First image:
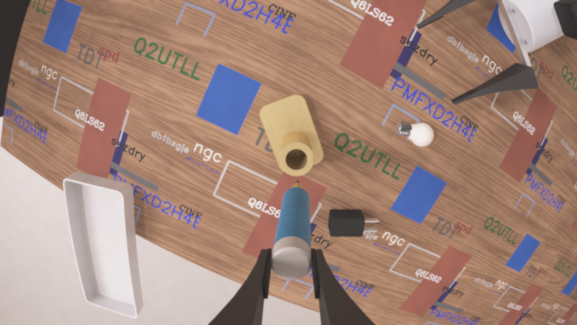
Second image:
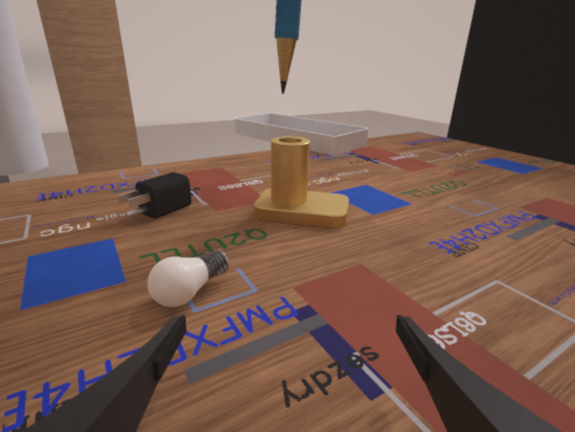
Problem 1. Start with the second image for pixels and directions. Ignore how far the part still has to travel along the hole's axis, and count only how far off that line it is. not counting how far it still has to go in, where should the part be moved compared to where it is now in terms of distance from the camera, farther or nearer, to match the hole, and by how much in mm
nearer, 3.5 mm
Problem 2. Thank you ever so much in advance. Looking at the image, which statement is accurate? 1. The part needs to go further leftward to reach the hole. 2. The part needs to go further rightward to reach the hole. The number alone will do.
2
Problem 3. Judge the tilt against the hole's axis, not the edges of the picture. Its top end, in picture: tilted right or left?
right
